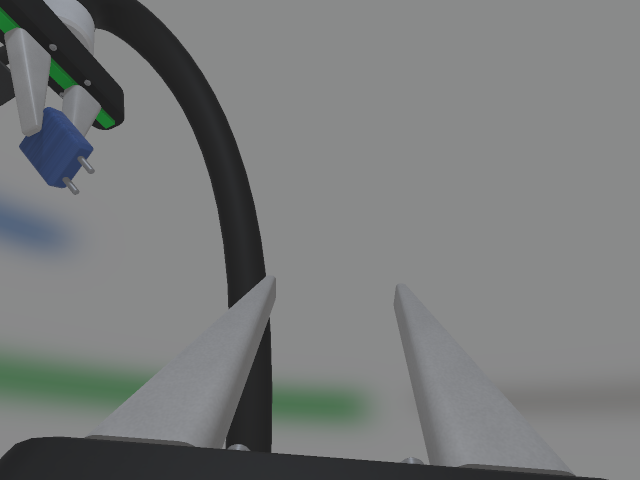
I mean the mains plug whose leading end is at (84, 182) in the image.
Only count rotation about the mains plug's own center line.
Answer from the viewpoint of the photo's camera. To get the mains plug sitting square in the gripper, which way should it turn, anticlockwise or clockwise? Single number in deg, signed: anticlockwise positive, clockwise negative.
-17
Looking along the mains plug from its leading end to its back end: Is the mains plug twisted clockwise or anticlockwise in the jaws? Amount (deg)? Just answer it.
Anticlockwise, 17°
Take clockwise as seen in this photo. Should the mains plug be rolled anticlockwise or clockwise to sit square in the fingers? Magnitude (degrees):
Clockwise, 17°
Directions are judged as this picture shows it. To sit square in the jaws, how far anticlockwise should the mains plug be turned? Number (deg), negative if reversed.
-17
